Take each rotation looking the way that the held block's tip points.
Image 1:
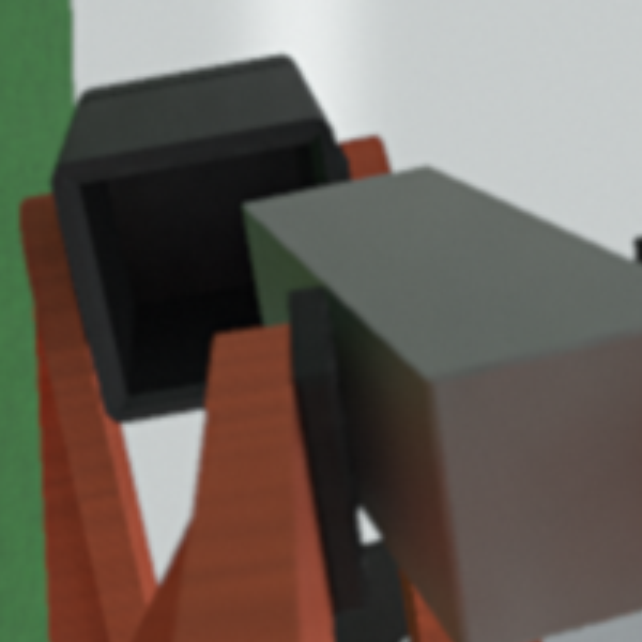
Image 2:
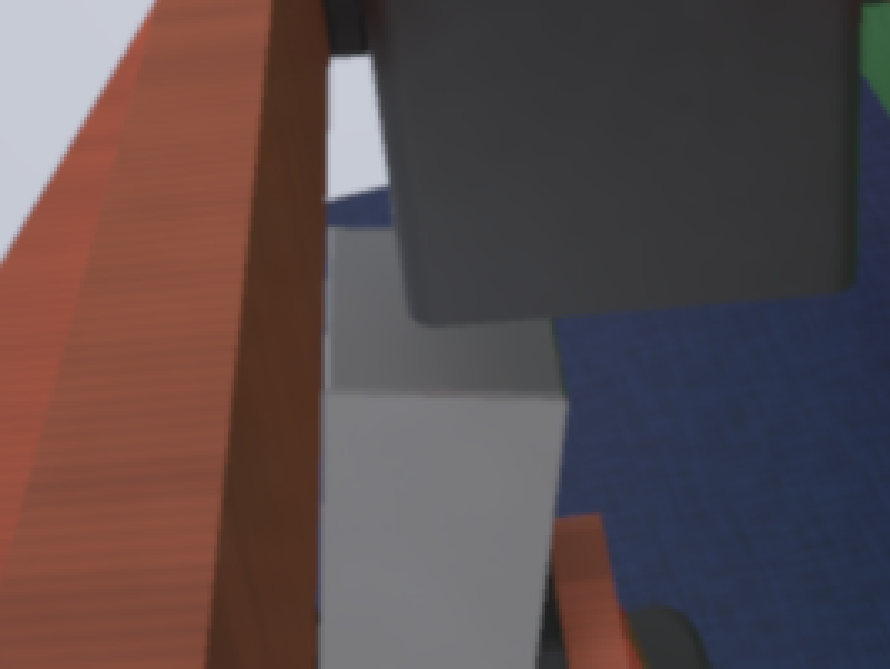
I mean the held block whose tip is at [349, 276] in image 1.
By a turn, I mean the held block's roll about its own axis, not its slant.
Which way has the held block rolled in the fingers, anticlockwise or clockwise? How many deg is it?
1° anticlockwise
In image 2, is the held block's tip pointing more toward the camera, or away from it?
toward
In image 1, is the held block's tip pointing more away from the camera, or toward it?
away
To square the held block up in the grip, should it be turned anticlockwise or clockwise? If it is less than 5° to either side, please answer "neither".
neither
